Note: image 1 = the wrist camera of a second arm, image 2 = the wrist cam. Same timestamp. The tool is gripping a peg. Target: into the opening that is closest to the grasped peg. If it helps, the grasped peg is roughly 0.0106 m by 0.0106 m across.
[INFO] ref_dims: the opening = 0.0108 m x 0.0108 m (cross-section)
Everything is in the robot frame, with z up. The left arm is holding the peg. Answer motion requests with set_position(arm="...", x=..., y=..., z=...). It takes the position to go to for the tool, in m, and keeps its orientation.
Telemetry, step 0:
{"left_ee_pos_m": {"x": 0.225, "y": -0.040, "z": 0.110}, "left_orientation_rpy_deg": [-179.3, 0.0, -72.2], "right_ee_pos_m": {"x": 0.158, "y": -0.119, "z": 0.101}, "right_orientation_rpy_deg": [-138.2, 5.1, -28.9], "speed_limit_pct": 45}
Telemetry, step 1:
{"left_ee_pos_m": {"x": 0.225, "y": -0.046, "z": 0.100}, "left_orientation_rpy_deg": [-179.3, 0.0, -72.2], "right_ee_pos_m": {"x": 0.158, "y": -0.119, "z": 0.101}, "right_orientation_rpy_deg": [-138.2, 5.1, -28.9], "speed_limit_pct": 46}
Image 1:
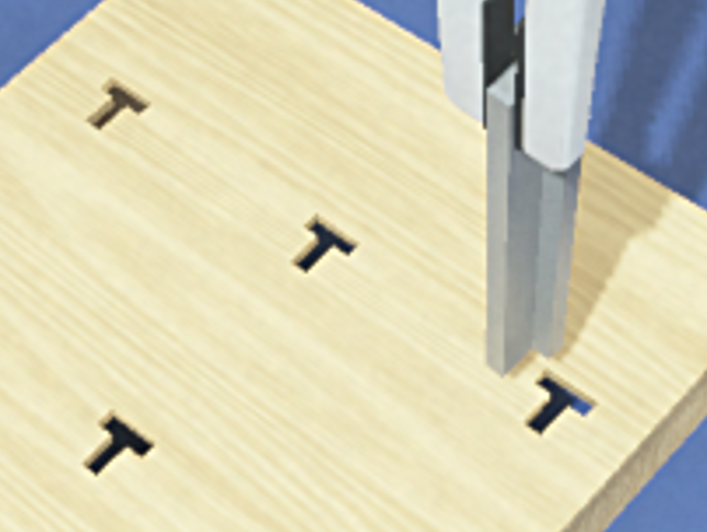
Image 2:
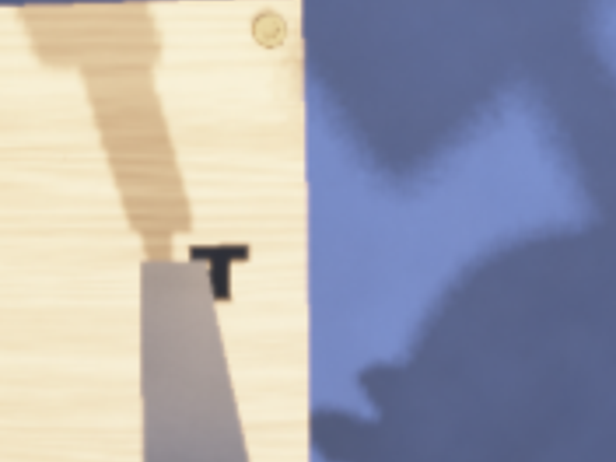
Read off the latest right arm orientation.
[-138.2, 5.1, -28.9]
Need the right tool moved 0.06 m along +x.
set_position(arm="right", x=0.218, y=-0.119, z=0.101)
